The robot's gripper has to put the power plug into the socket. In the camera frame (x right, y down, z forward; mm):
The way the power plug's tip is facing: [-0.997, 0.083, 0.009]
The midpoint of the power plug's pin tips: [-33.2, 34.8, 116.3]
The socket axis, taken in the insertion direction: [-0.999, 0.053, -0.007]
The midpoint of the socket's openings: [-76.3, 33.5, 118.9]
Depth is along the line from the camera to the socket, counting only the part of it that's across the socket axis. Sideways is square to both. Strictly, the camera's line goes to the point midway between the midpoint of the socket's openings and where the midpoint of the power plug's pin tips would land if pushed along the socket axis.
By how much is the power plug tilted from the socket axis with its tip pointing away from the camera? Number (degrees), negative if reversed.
1

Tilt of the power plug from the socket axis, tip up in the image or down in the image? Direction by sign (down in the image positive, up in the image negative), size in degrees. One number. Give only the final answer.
1

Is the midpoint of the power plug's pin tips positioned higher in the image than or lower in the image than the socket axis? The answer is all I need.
lower

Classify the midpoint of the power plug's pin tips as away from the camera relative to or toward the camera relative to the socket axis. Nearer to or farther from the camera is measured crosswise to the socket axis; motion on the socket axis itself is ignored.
toward
